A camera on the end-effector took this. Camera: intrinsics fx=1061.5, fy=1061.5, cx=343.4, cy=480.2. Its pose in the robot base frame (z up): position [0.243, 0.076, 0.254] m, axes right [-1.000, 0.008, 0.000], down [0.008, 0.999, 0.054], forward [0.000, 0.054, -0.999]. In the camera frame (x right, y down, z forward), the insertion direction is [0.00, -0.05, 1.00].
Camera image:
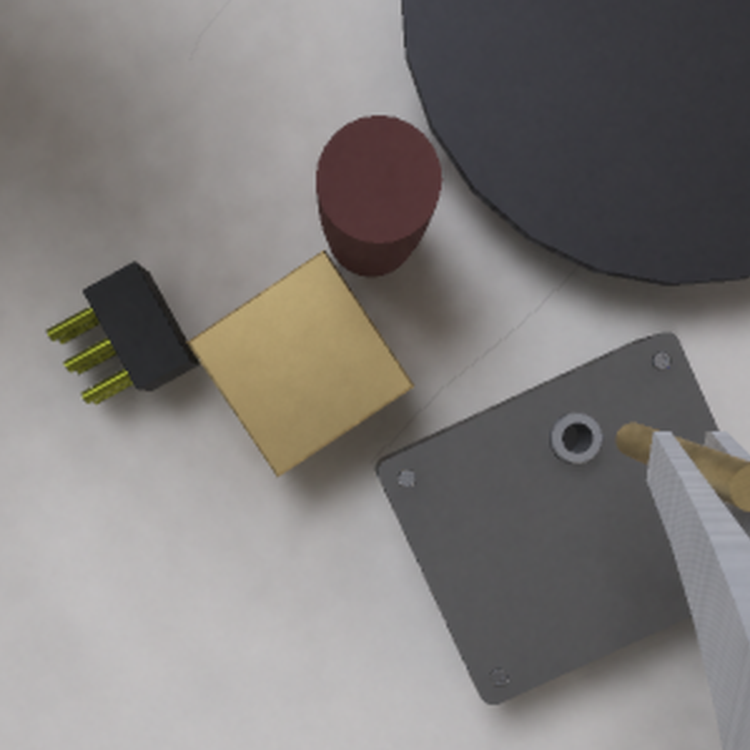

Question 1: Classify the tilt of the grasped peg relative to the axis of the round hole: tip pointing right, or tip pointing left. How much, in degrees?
0 degrees
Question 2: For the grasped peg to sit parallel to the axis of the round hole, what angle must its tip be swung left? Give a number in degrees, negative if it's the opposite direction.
0
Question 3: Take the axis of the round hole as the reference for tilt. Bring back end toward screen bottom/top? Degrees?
Toward screen top, 5°
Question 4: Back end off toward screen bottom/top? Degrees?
Toward screen bottom, 5°
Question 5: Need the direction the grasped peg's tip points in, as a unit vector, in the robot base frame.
[0.00, -0.09, -1.00]
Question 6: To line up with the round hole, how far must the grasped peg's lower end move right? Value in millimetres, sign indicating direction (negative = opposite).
-0.8
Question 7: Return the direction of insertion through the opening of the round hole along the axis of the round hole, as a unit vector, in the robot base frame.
[0.00, 0.00, -1.00]
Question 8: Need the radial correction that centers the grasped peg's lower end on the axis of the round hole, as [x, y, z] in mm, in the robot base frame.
[0.8, 0.3, 0.0]
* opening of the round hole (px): (577, 438)
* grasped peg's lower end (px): (632, 439)
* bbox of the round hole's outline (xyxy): [562, 422, 593, 453]
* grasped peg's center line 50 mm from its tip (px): (735, 480)
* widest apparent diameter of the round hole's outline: 31 px
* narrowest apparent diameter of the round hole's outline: 31 px
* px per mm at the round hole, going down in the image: 4.6
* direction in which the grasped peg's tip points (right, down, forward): [0.00, -0.15, 0.99]
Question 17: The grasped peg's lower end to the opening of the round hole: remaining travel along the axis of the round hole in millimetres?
Unclear when looking along the axis: probably 33 to 58 mm. A side view would help.
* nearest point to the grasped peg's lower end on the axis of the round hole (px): (628, 441)
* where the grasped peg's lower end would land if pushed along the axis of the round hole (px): (581, 436)
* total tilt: 5 degrees
